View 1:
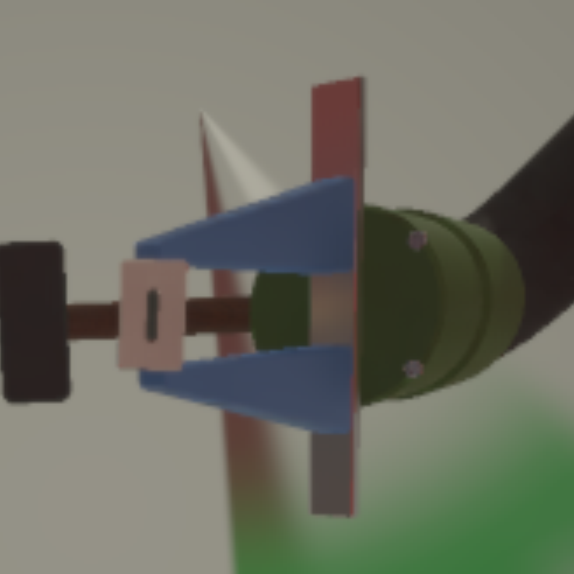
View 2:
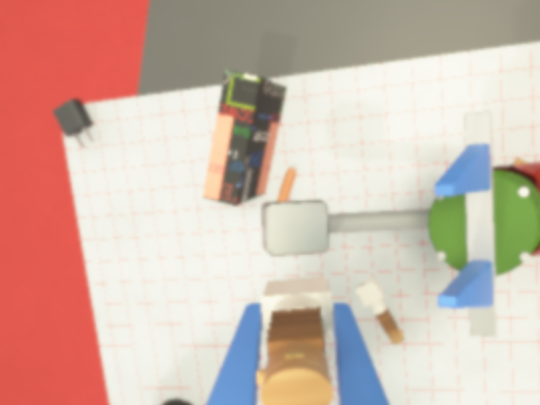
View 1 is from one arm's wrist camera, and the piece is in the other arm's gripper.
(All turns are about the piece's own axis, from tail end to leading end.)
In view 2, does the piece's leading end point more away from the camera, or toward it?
Away
